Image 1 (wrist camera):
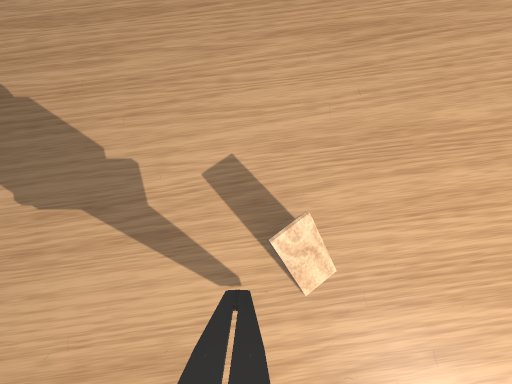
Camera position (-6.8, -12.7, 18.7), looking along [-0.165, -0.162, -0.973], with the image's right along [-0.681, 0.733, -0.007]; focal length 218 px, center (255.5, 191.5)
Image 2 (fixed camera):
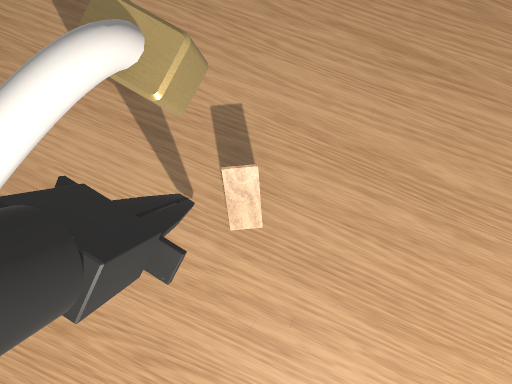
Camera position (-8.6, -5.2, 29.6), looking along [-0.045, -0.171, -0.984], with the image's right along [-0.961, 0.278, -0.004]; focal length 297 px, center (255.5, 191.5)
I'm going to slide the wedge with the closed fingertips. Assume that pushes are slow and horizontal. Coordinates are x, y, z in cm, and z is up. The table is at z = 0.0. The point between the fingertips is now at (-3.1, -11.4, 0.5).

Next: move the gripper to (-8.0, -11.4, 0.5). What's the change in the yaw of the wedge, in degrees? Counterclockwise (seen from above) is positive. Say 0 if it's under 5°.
-10

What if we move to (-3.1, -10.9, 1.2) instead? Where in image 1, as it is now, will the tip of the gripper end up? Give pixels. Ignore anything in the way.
(242, 299)
